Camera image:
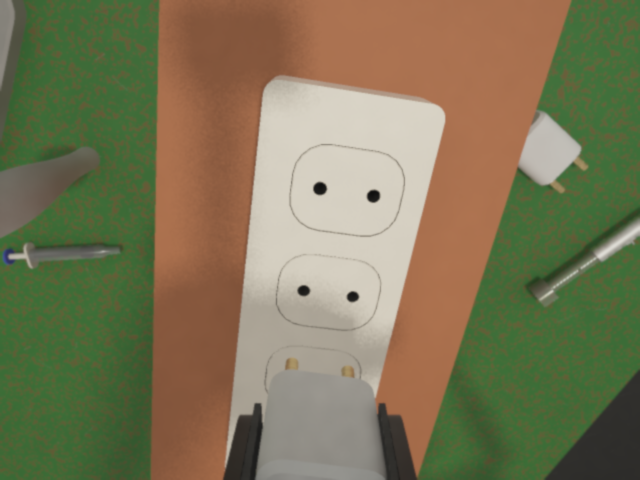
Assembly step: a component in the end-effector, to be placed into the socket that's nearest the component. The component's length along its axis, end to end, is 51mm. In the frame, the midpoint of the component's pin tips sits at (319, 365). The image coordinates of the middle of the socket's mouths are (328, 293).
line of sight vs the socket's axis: 30°
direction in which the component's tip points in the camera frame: [0.00, -0.38, 0.92]
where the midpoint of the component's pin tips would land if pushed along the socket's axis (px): (318, 321)
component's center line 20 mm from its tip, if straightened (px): (321, 408)
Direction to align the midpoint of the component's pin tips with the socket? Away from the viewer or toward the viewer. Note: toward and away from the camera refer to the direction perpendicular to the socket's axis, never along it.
toward
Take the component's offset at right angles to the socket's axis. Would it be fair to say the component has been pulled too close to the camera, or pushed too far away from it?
pushed
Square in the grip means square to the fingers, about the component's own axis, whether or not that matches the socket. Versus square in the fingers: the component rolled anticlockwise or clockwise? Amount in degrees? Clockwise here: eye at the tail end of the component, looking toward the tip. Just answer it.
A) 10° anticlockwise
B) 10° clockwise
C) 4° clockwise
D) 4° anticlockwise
B
